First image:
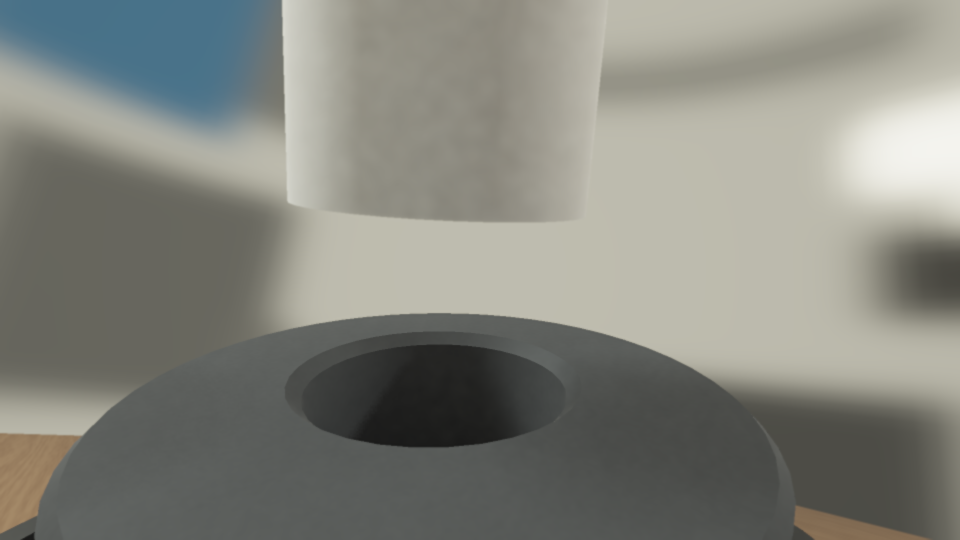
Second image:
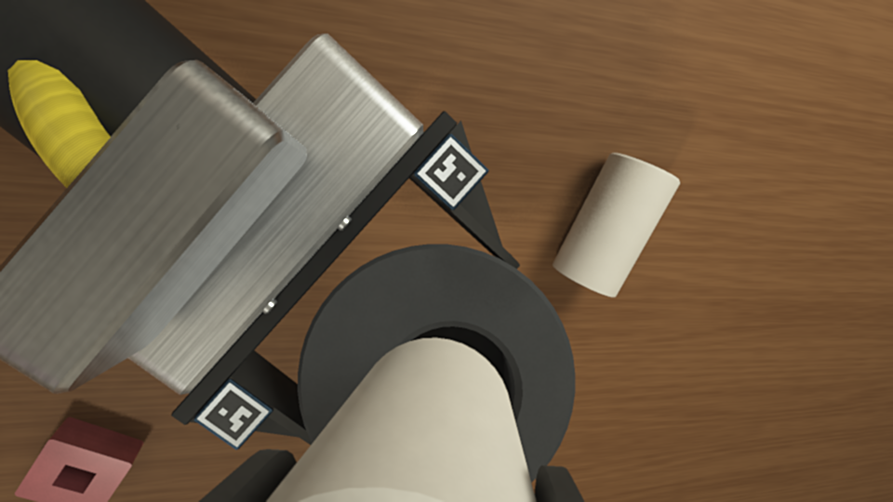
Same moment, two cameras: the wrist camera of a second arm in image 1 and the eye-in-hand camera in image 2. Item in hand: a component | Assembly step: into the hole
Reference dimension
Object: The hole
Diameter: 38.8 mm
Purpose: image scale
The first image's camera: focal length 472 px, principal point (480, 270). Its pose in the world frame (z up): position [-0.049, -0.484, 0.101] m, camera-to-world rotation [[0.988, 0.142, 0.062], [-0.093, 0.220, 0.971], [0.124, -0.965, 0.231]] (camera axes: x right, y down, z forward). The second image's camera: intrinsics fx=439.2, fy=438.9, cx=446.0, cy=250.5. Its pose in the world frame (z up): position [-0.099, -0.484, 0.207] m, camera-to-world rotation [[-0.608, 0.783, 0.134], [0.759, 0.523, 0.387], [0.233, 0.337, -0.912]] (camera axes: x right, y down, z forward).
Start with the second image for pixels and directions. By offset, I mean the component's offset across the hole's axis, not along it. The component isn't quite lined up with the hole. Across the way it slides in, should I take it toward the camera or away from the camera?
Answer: away

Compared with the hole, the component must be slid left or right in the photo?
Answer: Right

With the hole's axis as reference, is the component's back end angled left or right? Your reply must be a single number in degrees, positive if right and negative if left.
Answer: -3

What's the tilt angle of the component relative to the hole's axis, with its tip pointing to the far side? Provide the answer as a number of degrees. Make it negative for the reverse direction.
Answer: 0

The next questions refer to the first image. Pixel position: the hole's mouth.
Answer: (437, 372)

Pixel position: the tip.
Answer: (440, 205)

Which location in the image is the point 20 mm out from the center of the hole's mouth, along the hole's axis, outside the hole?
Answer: (438, 240)

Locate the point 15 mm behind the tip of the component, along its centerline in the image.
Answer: (445, 84)

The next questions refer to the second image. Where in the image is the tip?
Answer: (433, 414)

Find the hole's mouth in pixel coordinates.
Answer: (451, 392)

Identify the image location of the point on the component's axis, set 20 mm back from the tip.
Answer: (425, 454)

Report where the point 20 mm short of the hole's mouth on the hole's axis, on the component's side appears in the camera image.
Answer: (452, 418)

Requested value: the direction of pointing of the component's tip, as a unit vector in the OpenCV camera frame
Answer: [0.05, -0.01, 1.00]

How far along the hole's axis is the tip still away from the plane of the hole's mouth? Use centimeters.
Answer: 2.52 cm

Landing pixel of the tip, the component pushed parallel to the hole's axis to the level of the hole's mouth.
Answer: (435, 382)

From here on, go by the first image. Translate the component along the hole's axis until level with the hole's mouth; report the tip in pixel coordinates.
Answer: (438, 387)

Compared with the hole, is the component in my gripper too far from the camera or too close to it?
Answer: It's too close to the camera.

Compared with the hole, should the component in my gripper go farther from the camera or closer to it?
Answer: It should go farther from the camera.
